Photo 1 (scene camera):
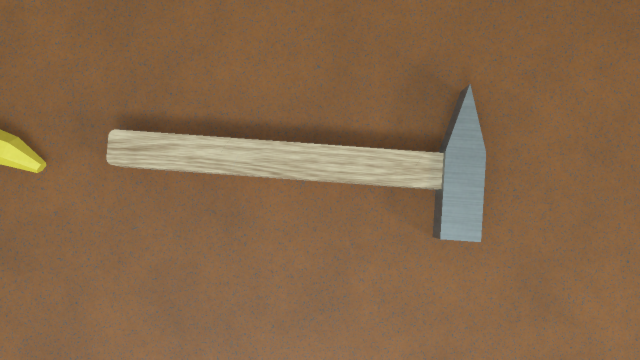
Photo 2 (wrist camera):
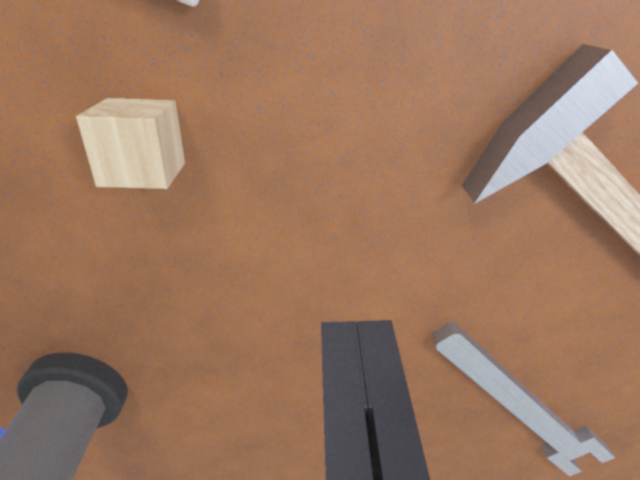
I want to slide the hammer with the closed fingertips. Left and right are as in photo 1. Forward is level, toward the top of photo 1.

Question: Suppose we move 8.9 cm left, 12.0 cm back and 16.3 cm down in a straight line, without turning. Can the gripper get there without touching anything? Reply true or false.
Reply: false
